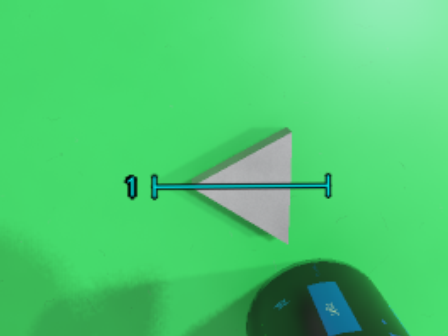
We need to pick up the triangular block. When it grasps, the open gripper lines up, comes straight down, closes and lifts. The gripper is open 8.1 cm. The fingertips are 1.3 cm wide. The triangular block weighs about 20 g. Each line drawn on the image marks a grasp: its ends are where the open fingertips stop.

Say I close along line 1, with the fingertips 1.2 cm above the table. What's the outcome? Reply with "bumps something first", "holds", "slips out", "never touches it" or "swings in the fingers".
holds
